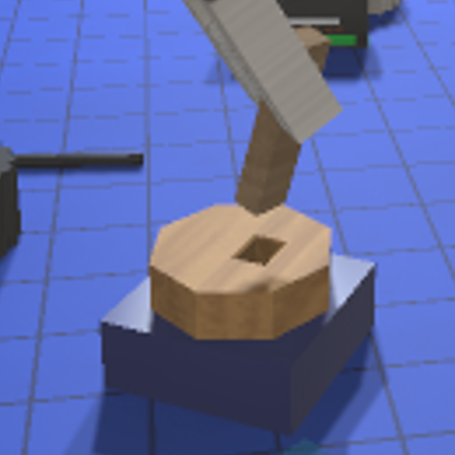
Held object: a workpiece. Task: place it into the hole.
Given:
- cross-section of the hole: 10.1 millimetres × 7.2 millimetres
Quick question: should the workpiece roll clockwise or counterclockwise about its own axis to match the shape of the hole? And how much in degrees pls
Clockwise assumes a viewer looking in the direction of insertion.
Hard to tell from this view: probably between 7.0° counterclockwise and 44.0° counterclockwise. I'd look again from closer, or from another side.

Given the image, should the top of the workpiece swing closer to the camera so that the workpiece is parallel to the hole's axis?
no

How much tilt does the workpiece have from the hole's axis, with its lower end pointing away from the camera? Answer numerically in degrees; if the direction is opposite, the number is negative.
7.1

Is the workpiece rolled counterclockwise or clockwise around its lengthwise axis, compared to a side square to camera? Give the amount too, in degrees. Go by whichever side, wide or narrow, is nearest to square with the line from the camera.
Unclear from this view: probably between 46.0° clockwise and 9.0° clockwise. A closer look or another angle would help.

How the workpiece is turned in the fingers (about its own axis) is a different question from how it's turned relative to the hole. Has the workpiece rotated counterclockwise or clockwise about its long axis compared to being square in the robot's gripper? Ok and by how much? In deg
Unclear from this view: probably between 3.0° clockwise and 34.0° counterclockwise. A closer look or another angle would help.

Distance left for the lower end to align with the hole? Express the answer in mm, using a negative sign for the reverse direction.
0

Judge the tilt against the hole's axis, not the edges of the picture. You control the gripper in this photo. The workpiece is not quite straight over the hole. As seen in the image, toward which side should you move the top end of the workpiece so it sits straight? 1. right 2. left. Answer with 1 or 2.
2

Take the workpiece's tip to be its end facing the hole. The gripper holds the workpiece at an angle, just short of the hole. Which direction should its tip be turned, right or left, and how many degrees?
Right, 13.6 degrees
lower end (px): (259, 202)
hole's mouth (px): (260, 249)
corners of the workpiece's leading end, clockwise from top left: (233, 200), (263, 187), (285, 203), (255, 216)
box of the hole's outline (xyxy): [234, 236, 285, 264]
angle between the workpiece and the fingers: 41.5°
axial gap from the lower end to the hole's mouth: 12 mm
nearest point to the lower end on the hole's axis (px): (259, 201)
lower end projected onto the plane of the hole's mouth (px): (260, 250)
